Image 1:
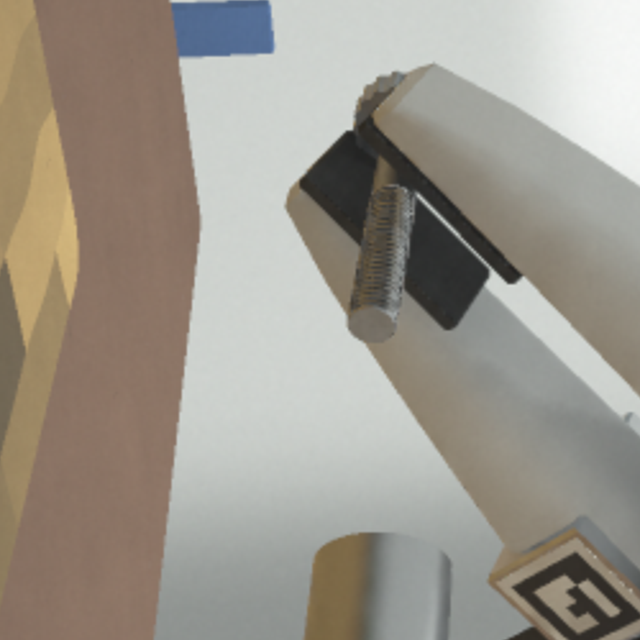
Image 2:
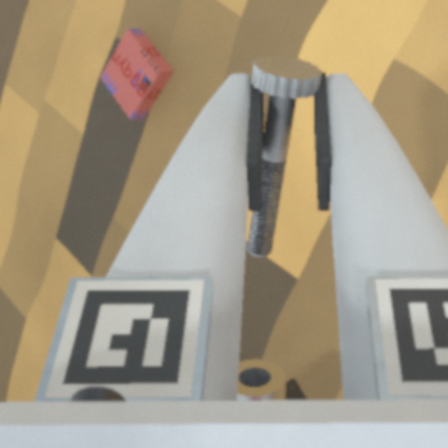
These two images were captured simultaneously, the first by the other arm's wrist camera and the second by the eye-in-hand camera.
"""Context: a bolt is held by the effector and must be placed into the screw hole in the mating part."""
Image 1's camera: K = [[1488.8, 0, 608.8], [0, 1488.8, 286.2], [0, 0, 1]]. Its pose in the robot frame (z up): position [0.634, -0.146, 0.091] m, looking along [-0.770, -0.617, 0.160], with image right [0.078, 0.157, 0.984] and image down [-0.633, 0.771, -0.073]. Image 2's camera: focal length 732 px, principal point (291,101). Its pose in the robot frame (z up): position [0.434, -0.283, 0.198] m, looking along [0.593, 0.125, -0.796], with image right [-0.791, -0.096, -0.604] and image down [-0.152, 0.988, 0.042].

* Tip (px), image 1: (371,326)
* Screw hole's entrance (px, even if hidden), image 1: (383,566)
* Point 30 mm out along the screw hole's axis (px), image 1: (407,299)
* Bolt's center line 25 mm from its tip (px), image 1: (397,177)
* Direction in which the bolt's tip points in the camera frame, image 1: [0.01, 0.64, -0.77]
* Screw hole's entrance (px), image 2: (254,377)
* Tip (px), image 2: (259,250)
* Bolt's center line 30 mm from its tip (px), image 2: (281,107)
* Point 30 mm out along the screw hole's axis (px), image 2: (254,235)
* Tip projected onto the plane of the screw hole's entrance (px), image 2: (259,367)
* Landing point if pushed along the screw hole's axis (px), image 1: (346,557)

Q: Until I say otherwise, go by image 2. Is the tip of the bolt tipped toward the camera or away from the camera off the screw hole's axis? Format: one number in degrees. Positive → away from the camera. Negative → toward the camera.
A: 8.1

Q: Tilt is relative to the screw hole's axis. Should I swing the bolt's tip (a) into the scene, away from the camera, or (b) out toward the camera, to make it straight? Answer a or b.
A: b

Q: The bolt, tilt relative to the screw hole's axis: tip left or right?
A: Left

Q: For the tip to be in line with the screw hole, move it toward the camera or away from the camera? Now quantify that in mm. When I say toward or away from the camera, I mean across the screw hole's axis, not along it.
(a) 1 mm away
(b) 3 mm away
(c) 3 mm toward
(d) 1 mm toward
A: c

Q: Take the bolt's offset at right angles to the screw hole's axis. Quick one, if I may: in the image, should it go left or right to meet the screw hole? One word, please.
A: left
